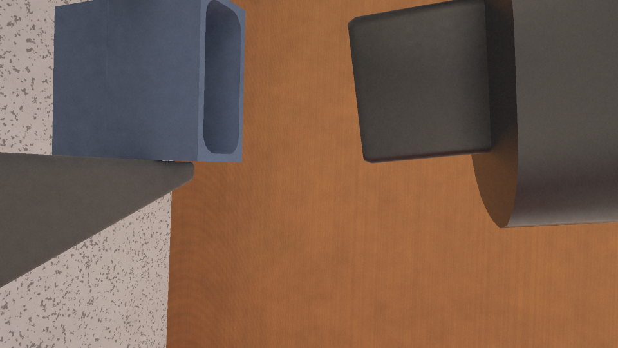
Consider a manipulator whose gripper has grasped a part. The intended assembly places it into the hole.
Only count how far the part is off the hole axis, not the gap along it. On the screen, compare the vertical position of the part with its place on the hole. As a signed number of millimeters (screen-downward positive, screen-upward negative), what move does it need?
-3 mm

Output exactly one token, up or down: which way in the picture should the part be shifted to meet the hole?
up

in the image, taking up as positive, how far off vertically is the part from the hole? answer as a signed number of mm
-3 mm

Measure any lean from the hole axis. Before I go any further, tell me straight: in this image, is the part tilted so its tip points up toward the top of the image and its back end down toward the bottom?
No

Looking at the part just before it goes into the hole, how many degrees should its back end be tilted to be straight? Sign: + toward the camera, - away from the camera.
+10°

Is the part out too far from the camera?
Yes

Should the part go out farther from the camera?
No

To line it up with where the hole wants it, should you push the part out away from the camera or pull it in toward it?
Pull in
